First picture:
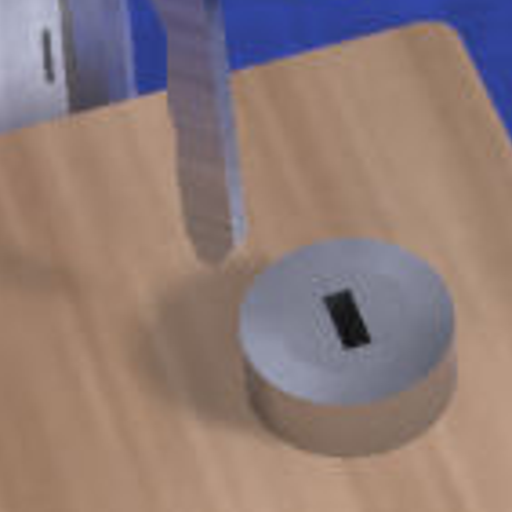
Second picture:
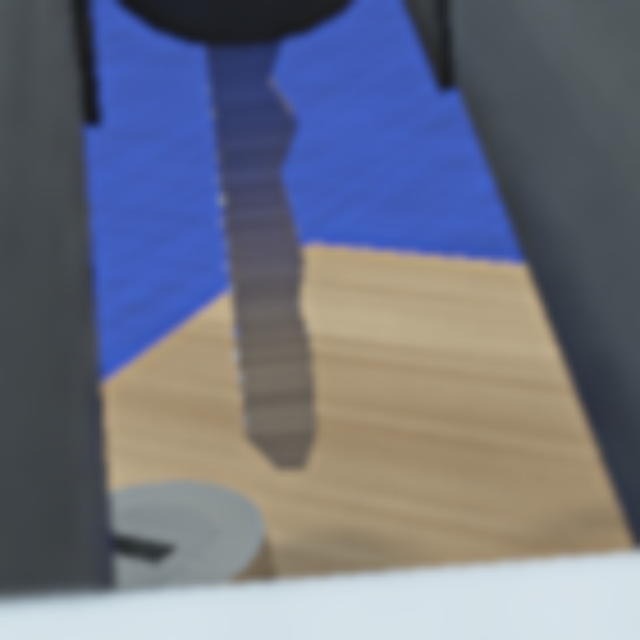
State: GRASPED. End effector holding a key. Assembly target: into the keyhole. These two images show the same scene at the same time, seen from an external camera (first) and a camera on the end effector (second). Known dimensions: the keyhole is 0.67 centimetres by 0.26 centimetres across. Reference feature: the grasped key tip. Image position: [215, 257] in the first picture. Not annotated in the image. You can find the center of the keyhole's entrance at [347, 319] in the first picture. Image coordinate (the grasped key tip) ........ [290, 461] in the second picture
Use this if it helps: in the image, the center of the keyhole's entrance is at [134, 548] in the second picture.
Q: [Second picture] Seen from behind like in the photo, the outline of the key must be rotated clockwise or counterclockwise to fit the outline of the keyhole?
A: clockwise
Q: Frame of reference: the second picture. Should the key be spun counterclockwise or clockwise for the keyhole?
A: Clockwise
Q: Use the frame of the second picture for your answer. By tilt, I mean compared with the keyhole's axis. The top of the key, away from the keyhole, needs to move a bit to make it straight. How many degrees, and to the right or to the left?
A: 7° to the left
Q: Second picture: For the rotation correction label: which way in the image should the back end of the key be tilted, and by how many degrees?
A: Left, 7°
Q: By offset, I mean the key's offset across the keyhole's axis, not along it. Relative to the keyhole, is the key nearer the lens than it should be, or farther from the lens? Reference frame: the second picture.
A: Farther
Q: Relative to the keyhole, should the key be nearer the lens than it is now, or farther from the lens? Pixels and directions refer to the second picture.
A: Nearer
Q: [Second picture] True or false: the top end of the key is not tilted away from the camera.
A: True
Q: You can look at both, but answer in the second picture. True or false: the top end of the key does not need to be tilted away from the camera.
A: False
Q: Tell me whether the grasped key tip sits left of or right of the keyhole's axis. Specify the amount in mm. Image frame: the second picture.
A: Right, 12.6 mm
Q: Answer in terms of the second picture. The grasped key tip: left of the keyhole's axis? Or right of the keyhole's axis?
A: Right
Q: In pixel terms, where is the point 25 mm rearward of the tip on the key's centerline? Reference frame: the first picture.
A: [185, 23]
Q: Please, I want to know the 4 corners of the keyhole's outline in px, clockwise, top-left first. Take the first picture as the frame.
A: [321, 296], [349, 289], [373, 343], [344, 351]
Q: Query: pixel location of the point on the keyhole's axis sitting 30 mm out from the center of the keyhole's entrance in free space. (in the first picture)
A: [329, 86]
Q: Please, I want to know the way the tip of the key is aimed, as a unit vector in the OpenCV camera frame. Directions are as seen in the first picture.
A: [0.04, 0.77, 0.64]
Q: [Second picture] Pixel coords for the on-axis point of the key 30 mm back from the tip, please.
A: [254, 89]
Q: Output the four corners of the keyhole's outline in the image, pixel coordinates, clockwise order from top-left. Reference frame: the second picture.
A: [88, 549], [111, 531], [180, 547], [157, 565]
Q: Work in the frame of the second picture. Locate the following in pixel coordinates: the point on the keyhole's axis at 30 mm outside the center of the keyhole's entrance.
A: [35, 161]
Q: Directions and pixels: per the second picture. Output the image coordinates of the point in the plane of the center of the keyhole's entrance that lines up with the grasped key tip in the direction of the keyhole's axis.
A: [300, 502]
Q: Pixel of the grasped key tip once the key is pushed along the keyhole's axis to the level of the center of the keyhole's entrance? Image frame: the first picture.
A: [218, 281]
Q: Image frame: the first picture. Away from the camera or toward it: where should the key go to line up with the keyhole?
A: Toward it
